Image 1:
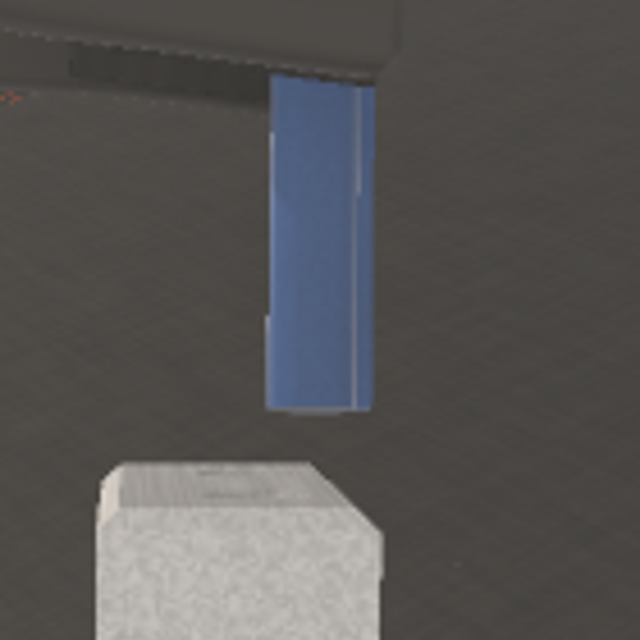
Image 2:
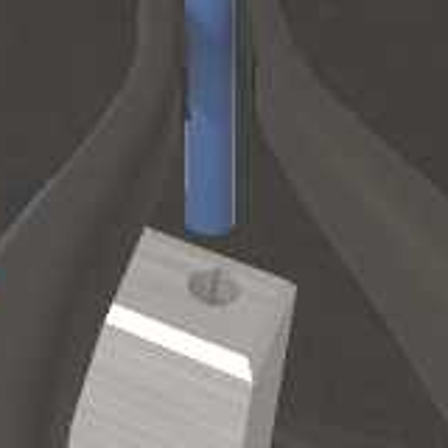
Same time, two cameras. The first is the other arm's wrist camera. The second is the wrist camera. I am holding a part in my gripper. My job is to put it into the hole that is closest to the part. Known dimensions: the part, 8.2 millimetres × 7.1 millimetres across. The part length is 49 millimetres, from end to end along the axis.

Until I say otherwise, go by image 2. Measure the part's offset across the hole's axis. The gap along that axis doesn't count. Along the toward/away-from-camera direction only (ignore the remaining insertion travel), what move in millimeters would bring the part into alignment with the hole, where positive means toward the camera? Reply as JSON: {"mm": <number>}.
{"mm": 5.7}

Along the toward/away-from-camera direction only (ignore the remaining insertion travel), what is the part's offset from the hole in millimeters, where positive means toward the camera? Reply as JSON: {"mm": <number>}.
{"mm": -5.7}

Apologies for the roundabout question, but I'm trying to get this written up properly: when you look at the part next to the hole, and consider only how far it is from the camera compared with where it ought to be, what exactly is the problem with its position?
It's too far from the camera

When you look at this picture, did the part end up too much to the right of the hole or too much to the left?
left

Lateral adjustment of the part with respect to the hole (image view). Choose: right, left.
Right

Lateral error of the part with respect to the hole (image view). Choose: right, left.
Left

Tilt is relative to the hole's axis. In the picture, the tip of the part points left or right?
right

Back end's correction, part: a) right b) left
a

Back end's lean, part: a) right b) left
b

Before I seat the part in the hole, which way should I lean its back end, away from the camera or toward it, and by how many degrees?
Toward the camera, by 3.0 degrees.

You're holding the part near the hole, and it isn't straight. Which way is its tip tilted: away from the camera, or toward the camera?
toward
